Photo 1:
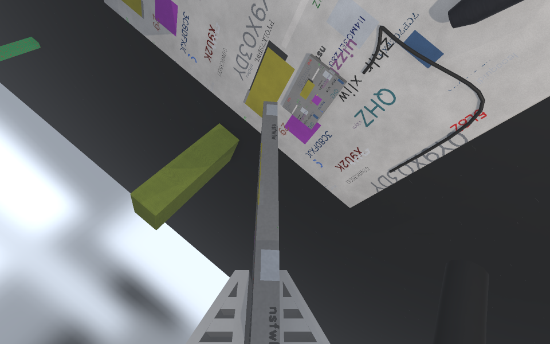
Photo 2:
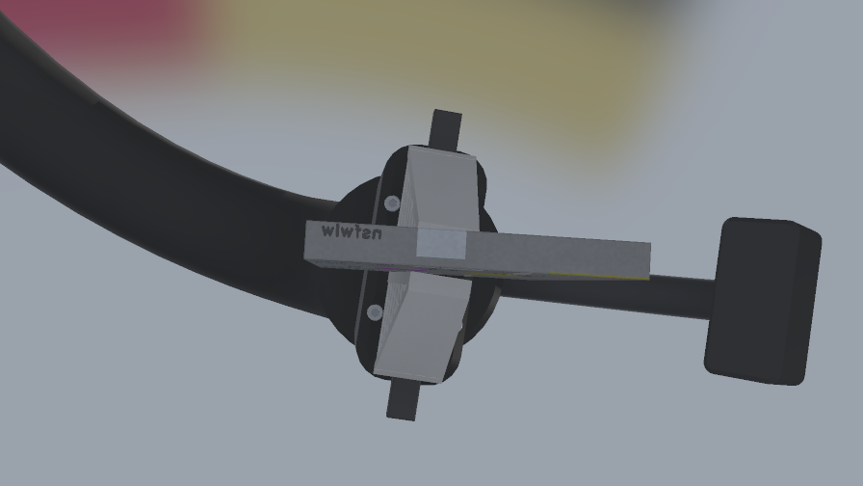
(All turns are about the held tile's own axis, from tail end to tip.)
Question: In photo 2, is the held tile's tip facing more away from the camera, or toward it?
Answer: Toward
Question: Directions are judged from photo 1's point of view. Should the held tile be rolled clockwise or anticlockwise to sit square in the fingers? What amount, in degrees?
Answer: 5° anticlockwise
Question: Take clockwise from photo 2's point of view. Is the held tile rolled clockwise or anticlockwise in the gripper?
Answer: Anticlockwise
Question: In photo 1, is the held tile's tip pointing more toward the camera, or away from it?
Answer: Away
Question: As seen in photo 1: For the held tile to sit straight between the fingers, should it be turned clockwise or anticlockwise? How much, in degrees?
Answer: 5° anticlockwise
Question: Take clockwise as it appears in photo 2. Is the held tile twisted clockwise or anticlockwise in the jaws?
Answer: Anticlockwise
